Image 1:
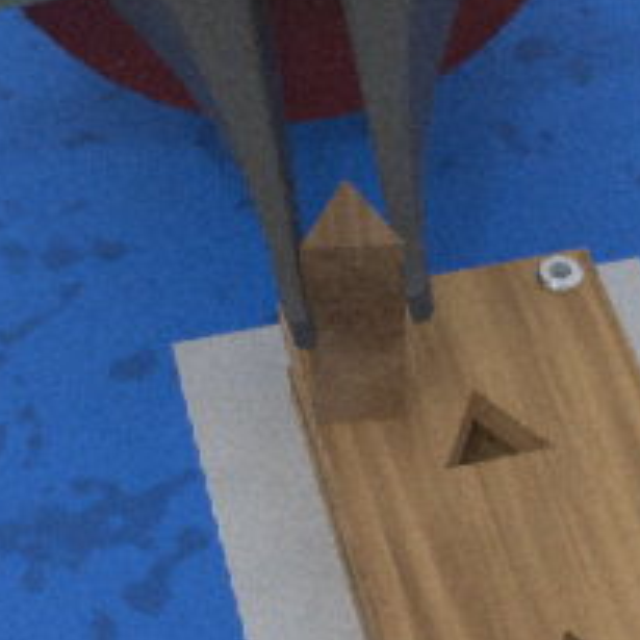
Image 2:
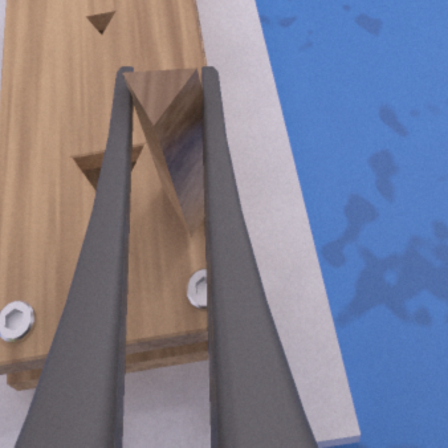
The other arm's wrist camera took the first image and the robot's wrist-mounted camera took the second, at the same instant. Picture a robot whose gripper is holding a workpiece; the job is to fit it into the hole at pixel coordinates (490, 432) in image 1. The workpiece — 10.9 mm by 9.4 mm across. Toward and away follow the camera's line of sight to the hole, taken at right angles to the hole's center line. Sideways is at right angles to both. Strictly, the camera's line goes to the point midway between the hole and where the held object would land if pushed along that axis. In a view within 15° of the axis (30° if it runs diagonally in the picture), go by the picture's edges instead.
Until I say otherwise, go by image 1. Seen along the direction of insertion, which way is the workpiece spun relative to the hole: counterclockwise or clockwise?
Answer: It's spun clockwise.

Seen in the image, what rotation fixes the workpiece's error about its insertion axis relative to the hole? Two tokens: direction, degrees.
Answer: anticlockwise 9

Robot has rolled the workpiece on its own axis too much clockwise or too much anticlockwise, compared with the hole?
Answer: clockwise

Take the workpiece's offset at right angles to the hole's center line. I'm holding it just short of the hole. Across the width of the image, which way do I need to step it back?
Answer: To the right.

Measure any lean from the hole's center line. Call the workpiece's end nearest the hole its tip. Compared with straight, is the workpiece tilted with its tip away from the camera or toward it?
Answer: It's tilted with its tip away from the camera.

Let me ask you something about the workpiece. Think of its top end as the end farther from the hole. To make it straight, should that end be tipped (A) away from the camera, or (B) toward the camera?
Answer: A

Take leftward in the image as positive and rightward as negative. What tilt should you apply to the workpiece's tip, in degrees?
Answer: -2°

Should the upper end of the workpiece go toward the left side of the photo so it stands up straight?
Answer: Yes

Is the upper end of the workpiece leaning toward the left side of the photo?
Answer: No

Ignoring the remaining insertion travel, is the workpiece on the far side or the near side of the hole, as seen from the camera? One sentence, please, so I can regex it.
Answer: It is on the far side.

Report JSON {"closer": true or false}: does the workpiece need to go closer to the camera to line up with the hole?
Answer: {"closer": true}

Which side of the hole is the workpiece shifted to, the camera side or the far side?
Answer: The far side, 5.3 mm.
